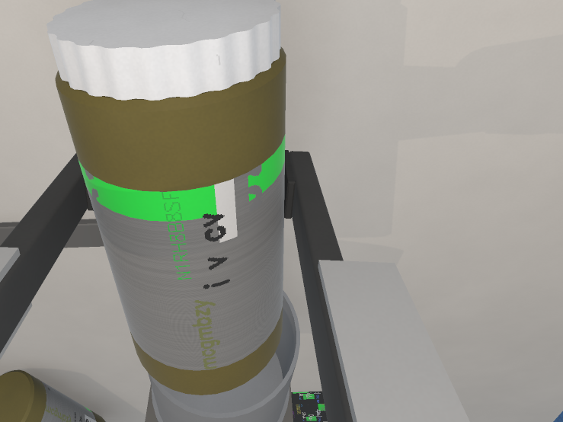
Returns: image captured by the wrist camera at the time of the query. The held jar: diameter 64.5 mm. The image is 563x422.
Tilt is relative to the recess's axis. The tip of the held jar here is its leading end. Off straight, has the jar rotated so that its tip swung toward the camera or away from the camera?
Toward the camera
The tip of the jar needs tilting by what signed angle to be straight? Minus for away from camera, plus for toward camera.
-9°
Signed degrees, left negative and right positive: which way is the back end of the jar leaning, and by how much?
-4°
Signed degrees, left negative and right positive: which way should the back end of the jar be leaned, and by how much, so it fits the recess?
+4°
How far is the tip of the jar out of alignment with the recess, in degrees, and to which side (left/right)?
4 degrees, right
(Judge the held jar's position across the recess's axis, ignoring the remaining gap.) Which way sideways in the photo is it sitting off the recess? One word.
left
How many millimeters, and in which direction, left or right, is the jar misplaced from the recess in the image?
6 mm, left
